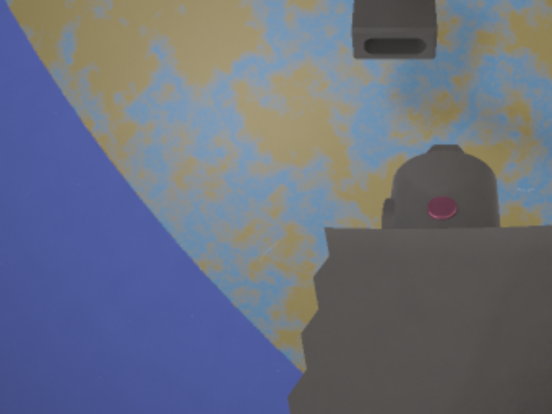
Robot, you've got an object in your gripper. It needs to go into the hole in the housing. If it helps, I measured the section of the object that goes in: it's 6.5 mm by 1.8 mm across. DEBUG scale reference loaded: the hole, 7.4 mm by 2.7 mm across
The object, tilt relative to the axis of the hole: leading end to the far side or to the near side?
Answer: Far side
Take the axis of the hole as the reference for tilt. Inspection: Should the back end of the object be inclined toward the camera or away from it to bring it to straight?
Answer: The back end should be inclined 15° away from the camera.
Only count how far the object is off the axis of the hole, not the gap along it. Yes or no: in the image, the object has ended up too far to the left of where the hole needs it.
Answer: No
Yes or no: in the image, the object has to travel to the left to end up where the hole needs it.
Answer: Yes
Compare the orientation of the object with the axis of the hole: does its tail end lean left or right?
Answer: Left
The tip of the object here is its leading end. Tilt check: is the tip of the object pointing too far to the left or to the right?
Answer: right
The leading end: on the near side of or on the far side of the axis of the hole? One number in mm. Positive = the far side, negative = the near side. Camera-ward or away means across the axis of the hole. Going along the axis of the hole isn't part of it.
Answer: 4.5
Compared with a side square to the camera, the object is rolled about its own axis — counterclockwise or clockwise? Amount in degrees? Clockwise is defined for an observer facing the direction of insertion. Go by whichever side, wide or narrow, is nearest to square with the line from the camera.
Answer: Counterclockwise, 2°
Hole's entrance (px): (394, 46)
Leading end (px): (445, 147)
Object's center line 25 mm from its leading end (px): (440, 361)
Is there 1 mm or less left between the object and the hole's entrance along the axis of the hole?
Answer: No
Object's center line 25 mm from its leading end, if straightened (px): (457, 381)
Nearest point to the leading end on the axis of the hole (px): (394, 125)
